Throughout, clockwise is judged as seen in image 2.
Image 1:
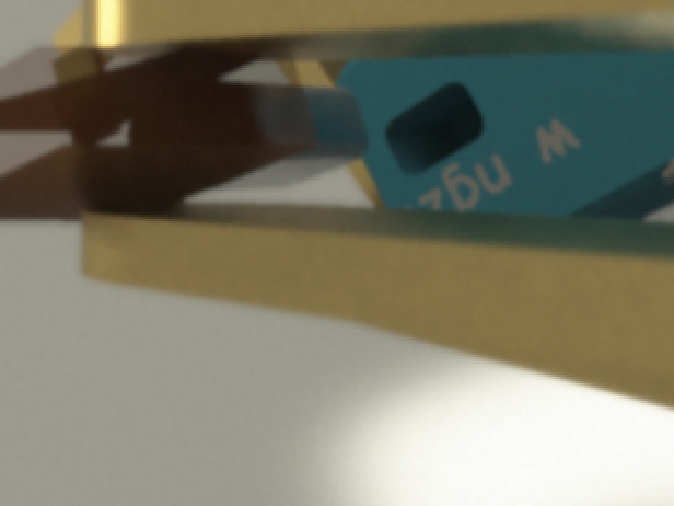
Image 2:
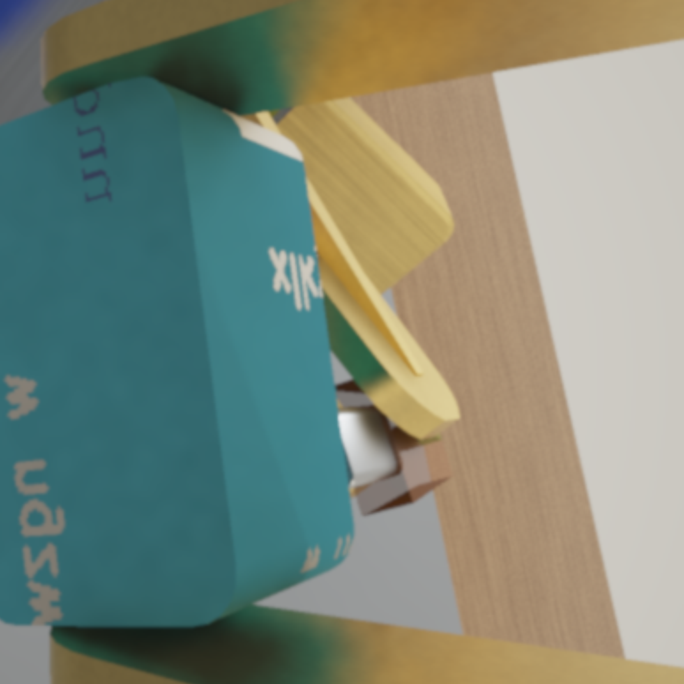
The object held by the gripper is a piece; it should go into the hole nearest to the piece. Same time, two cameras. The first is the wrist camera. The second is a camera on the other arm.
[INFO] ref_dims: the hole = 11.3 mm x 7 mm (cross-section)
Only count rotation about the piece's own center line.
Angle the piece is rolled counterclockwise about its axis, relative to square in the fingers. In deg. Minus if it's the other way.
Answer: -20
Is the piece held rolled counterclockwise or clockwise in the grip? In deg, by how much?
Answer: clockwise, 20°
